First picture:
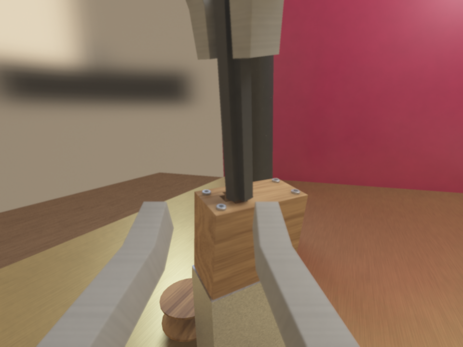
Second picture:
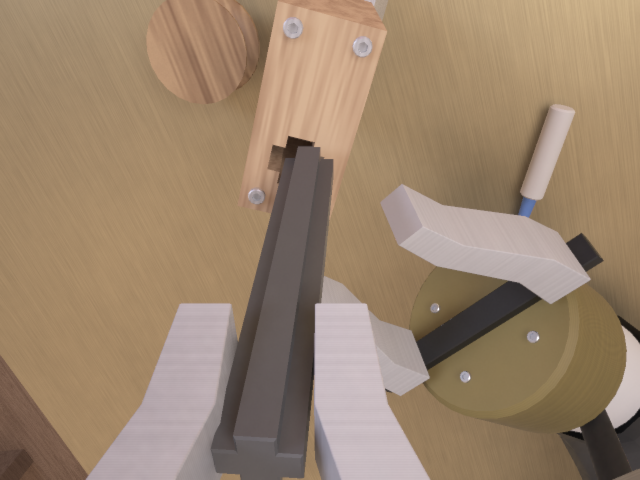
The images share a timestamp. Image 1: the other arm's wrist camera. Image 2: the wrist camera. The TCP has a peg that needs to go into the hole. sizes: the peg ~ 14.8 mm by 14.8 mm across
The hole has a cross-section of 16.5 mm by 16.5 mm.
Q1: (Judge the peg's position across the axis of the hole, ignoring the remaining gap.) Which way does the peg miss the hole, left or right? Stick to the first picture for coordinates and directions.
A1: right
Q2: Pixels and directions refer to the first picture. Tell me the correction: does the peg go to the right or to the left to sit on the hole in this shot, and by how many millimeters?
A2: To the left, 2.9 millimeters
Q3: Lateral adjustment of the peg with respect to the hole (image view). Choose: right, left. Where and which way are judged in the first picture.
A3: Left
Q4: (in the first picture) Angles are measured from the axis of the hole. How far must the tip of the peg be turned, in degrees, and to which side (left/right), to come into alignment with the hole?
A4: 6 degrees, left
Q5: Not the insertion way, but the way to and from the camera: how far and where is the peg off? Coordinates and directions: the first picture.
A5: 3.5 mm too close to the camera
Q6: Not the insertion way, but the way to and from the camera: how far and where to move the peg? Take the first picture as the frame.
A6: 3.5 mm farther from the camera
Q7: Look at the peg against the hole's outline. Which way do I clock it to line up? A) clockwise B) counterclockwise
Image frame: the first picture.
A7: A
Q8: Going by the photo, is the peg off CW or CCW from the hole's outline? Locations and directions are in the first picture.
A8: It's off 14° CCW.
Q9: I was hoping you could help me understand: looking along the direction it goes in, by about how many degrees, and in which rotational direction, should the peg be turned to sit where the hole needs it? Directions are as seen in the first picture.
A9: 14° clockwise
